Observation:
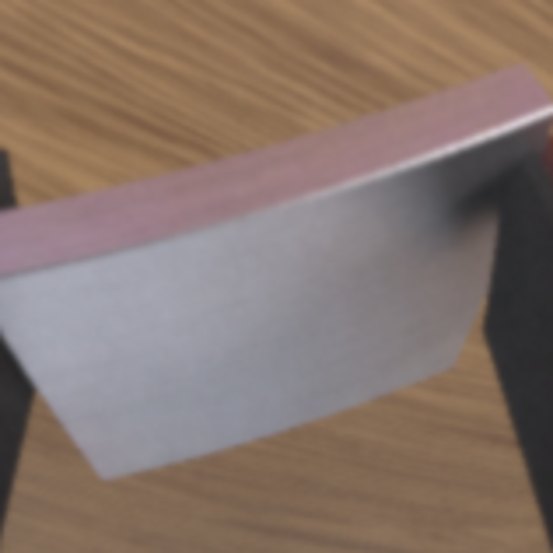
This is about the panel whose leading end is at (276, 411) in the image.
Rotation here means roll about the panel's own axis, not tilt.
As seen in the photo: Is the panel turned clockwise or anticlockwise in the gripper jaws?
Anticlockwise
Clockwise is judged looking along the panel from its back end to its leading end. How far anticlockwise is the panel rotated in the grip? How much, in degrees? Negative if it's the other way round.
18
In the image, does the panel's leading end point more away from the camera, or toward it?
Away
